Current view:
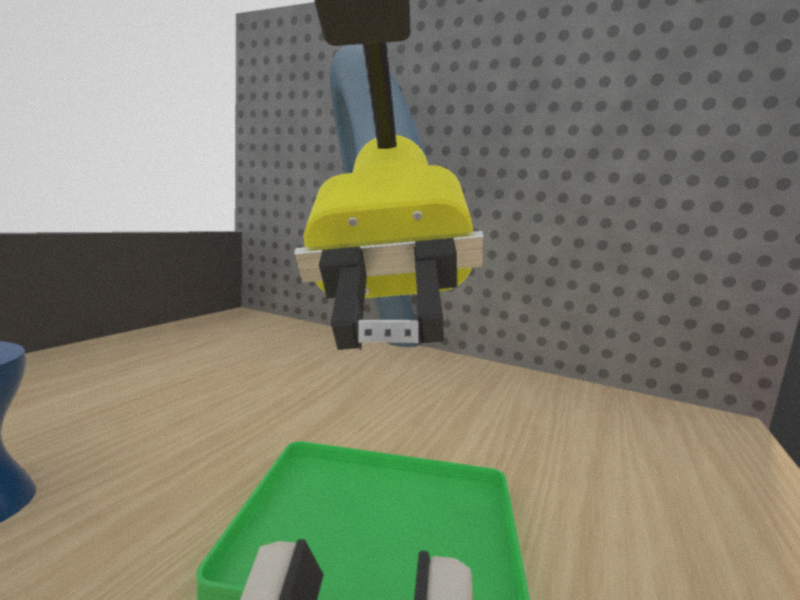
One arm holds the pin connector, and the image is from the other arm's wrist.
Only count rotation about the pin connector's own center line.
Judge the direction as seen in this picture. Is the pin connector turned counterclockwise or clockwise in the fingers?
clockwise

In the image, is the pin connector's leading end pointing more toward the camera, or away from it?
toward

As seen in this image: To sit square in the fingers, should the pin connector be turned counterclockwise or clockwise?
counterclockwise

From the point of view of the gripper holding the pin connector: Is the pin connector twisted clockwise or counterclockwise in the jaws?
counterclockwise
